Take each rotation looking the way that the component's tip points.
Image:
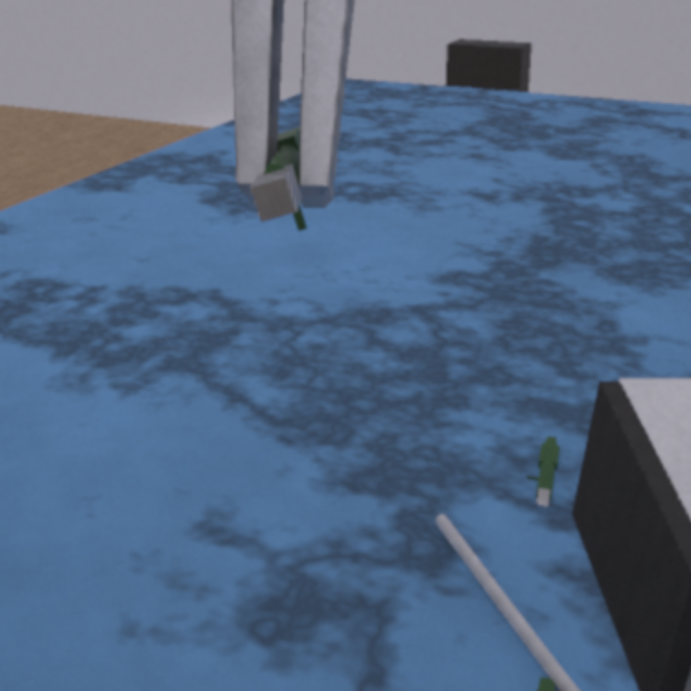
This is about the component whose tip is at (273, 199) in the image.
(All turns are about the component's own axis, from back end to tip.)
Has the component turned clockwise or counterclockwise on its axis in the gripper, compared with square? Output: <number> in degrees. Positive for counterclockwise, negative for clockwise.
-18
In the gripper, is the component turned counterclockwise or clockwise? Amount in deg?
Clockwise, 18 degrees
